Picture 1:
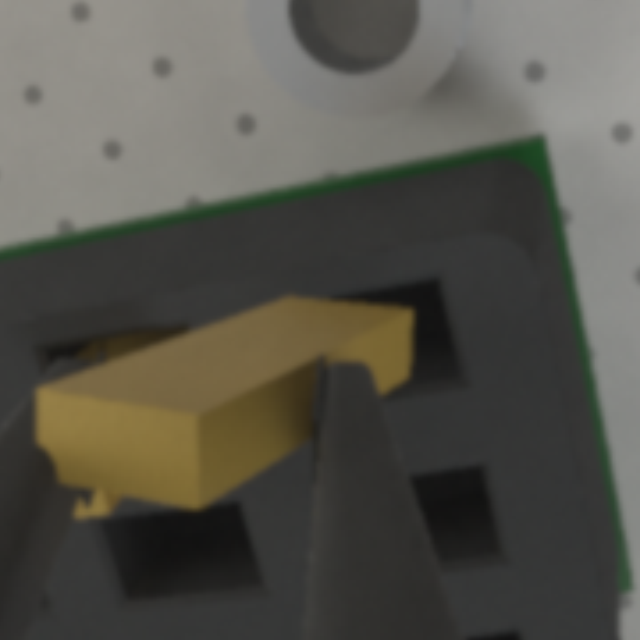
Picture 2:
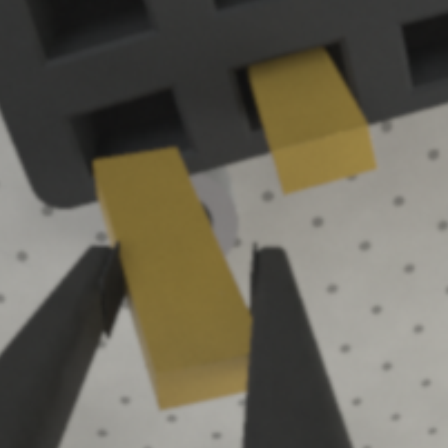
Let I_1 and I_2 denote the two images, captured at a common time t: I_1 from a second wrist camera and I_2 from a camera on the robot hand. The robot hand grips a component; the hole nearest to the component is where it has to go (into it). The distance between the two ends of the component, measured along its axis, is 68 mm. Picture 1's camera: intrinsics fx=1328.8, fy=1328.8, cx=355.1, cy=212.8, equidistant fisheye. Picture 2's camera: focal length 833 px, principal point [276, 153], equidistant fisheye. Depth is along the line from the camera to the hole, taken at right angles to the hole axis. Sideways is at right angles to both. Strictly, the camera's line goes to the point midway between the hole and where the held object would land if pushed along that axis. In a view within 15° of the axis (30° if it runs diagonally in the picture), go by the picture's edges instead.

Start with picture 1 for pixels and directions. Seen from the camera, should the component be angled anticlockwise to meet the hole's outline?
Yes
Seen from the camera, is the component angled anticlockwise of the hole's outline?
No
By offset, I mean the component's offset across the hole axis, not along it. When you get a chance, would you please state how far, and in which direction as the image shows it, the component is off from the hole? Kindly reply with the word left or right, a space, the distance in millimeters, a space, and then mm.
left 3.4 mm
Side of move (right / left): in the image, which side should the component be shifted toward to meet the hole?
Right
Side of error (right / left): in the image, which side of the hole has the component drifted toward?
Left
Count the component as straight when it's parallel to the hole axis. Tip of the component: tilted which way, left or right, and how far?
14° to the right
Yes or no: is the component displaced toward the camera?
Yes
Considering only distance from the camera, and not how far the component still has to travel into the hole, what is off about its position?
It is too close to the camera
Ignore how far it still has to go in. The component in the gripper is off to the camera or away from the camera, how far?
To the camera, 3.9 mm.
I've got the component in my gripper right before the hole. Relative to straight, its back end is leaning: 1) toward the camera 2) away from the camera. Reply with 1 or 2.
1
